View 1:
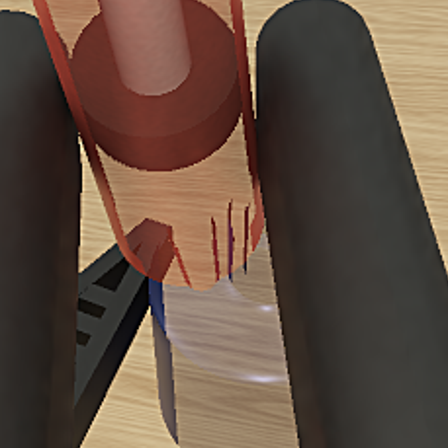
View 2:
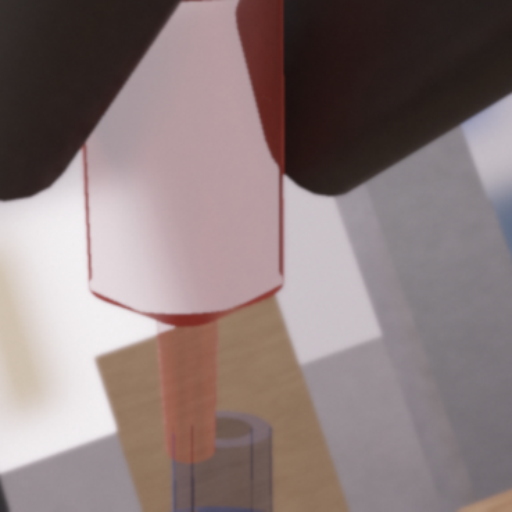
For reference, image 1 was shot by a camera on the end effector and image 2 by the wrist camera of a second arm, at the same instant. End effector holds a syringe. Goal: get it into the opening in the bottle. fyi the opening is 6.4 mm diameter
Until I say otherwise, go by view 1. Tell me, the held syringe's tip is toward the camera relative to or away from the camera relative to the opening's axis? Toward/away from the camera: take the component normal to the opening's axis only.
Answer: Toward
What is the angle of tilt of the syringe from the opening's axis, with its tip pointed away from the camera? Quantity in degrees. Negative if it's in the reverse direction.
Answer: +7
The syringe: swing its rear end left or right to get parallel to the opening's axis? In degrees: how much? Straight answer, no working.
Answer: 4 degrees right
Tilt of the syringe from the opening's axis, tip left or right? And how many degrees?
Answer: 4 degrees right
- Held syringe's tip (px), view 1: (201, 274)
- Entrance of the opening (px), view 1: (271, 212)
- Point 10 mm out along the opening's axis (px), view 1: (274, 163)
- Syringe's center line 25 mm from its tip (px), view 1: (178, 170)
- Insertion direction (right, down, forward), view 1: [-0.01, 0.47, 0.88]
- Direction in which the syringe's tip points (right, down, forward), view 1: [0.06, 0.35, 0.94]
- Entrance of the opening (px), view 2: (221, 427)
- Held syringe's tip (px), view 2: (190, 449)
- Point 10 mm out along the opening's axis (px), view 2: (221, 331)
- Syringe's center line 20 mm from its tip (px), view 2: (184, 218)
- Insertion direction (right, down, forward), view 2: [0.01, 1.00, -0.02]
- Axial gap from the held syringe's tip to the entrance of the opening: 2.9 mm
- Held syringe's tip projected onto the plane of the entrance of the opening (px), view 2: (190, 483)
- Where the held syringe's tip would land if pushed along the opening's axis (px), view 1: (202, 287)
